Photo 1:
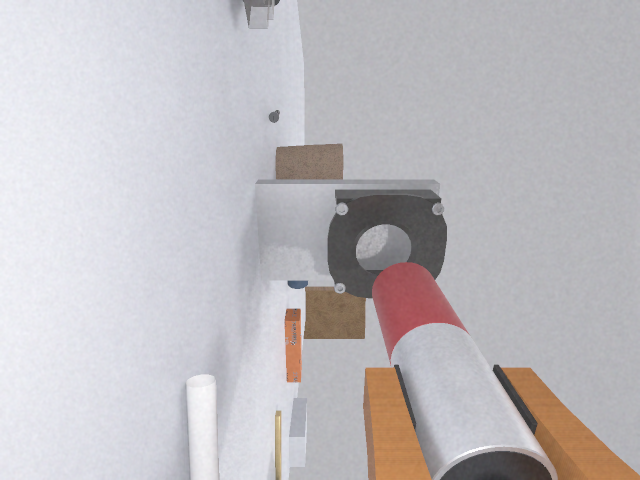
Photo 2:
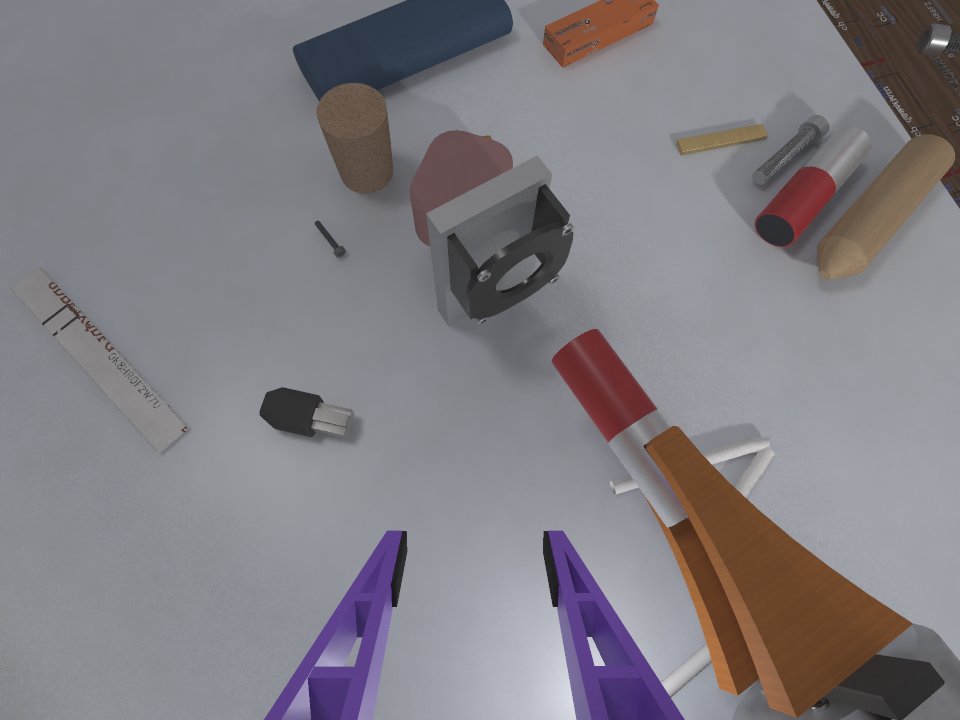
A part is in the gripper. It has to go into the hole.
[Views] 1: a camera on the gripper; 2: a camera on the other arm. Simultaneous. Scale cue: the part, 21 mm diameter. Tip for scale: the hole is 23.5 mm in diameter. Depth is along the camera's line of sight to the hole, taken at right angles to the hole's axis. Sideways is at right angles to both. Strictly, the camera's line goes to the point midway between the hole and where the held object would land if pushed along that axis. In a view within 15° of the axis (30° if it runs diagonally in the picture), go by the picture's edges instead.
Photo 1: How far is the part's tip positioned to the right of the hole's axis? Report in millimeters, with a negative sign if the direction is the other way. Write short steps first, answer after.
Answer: Tip at (403, 290), hole at (384, 252)
Gap along the axis ≈ 34.2 mm
Pushed straight in, it lands at (386, 251)
Its miss has a component of 2.0 px to the right
Scale that way ≈ 2.43 px/mm
Offset = 2.0 / 2.43 = 0.8 mm
Answer: 0.8

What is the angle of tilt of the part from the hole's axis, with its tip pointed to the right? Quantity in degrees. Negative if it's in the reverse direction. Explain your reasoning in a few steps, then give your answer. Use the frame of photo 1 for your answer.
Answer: Tip at (403, 290)
50 mm back along its center line: (452, 402)
If it were straight, that would be at (452, 403)
The difference has a component of 0.1 px to the right
At about 4.83 px/mm, that's 0.1 / 4.83 = 0.0 mm
Its rear end leans asin(0.0 / 50) = 0° that way
Answer: 0

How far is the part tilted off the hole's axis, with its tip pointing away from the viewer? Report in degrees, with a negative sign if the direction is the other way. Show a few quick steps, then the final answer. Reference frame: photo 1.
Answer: If it were straight, the part would be seen about 31° from end-on
It's seen about 30° from end-on
Its rear end leans 31 - 30 = 1° toward the viewer, so its tip points away from the viewer
Answer: 1

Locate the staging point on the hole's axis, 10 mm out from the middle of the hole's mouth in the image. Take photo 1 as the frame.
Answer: (388, 261)

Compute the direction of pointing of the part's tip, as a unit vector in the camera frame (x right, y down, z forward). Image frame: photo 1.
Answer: [0.00, -0.37, 0.93]

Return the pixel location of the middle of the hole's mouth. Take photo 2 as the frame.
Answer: (523, 275)

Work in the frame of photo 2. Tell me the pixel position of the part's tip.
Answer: (574, 345)

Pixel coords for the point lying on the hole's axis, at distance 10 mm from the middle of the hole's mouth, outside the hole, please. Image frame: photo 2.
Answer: (538, 295)

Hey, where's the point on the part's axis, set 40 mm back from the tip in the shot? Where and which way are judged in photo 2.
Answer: (640, 436)

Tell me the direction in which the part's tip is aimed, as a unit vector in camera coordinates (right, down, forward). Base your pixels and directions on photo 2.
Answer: [-0.53, -0.80, 0.29]

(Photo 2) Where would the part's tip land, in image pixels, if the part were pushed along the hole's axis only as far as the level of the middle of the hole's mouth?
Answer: (523, 275)
